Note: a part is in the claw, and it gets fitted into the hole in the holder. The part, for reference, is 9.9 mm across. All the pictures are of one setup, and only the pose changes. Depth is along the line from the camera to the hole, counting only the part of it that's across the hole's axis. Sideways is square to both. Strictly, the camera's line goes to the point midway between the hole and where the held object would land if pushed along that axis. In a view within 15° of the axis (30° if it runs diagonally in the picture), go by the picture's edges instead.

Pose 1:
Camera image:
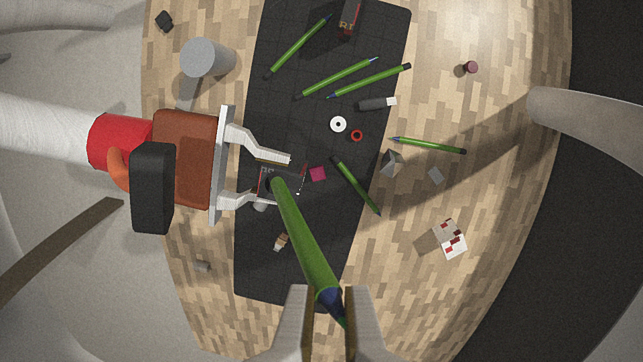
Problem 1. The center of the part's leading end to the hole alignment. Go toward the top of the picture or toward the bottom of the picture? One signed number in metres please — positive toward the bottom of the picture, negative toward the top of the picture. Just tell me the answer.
0.0063
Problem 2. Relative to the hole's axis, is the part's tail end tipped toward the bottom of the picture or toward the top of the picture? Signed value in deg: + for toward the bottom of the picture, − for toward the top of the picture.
4
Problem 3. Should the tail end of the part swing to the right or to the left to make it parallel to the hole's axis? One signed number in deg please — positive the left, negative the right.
20
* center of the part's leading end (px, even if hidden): (274, 177)
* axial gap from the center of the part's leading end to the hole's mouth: 0.0015 m

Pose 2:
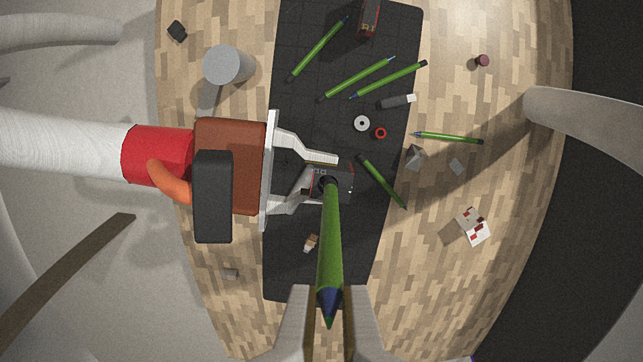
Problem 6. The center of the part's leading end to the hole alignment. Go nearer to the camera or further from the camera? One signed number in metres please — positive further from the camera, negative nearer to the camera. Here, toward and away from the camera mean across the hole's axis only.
0.0013
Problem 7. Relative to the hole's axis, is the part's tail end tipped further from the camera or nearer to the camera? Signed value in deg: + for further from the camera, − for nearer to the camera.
0
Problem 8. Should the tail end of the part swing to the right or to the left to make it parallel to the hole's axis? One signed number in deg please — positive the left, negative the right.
0
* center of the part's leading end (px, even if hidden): (330, 184)
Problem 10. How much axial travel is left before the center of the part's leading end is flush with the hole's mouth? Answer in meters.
Can't tell exactly from this far: roughly 0.0000 to 0.0150 m. A closer look would settle it.

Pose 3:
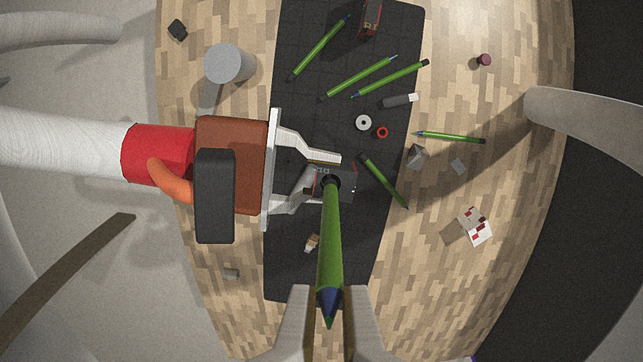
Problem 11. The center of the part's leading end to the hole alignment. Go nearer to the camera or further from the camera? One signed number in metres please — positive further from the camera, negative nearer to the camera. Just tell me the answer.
0.0000
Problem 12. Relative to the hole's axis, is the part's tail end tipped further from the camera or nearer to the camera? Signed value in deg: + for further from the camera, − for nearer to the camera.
0
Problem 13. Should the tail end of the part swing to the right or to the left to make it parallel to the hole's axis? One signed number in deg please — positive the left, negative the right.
0
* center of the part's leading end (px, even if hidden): (330, 184)
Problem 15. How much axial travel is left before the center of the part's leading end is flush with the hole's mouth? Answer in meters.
Can't tell exactly from this far: roughly 0.0000 to 0.0130 m. A closer look would settle it.

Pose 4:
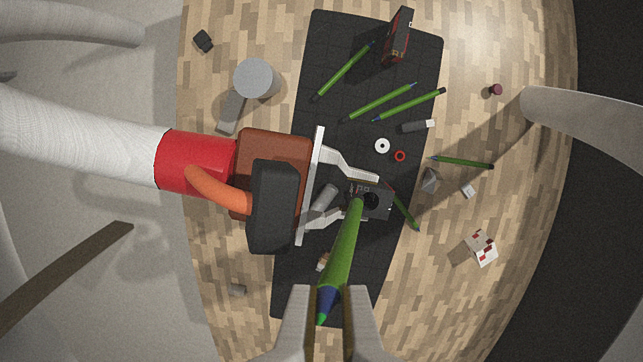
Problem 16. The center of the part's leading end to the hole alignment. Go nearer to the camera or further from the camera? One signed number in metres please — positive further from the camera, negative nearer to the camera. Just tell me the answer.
0.0084
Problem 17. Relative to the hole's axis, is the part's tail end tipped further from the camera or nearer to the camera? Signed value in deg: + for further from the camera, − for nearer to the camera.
-5
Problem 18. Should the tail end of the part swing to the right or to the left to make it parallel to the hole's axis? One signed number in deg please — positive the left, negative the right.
-9
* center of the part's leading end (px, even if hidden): (357, 199)
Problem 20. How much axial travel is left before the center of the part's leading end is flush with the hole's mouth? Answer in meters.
Can't tell exactly from this far: roughly 0.0000 to 0.0210 m. A closer look would settle it.

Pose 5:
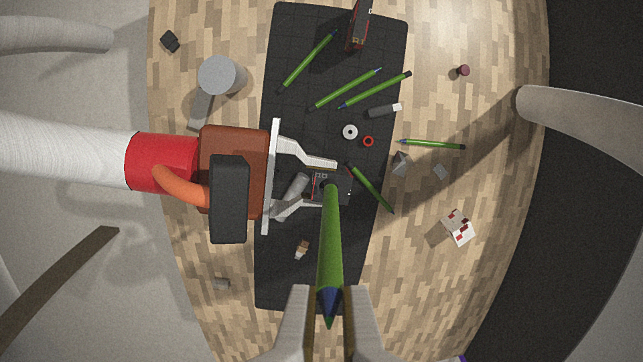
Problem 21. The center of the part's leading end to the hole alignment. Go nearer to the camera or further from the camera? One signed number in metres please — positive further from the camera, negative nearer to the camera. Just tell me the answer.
0.0072
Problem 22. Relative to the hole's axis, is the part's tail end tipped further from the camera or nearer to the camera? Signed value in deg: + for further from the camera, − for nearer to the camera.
1
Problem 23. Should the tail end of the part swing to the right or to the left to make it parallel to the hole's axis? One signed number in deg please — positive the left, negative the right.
-5
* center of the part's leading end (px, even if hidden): (330, 184)
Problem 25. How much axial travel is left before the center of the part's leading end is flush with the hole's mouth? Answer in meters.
Can't tell exactly from this far: roughly 0.0070 to 0.0300 m. A closer look would settle it.

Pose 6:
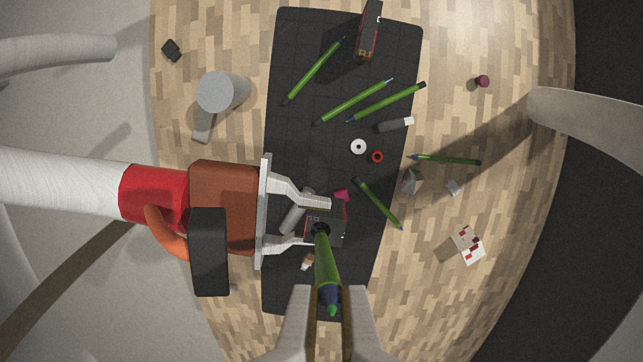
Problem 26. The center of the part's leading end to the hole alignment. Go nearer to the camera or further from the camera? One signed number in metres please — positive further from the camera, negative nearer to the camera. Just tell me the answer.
-0.0036
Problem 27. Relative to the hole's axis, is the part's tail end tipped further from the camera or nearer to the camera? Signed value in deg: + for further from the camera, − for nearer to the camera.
-20
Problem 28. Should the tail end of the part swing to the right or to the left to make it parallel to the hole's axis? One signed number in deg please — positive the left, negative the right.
2
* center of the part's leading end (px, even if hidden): (320, 235)
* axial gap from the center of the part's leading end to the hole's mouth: 0.0015 m

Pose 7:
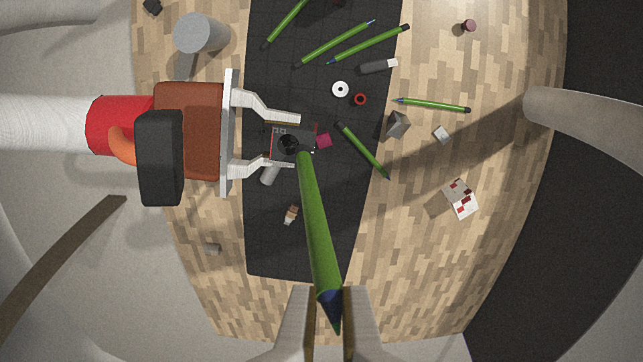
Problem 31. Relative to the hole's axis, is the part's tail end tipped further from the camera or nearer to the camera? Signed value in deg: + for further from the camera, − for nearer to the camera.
4
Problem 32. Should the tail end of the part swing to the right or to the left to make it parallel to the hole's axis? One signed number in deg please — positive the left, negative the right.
11
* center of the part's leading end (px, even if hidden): (301, 149)
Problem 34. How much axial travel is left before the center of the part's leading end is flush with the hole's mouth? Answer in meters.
Can't tell exactly from this far: roughly 0.0000 to 0.0120 m. A closer look would settle it.

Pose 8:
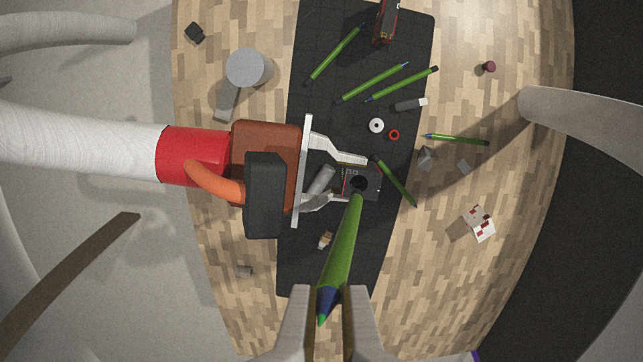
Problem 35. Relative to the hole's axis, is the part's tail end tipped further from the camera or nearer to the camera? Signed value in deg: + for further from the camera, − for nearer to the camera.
-7
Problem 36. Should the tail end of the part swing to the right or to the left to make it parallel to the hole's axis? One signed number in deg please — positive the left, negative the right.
-8
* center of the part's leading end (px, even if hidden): (357, 194)
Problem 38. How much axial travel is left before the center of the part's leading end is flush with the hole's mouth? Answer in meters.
Can't tell exactly from this far: roughly 0.0130 to 0.0370 m. A closer look would settle it.
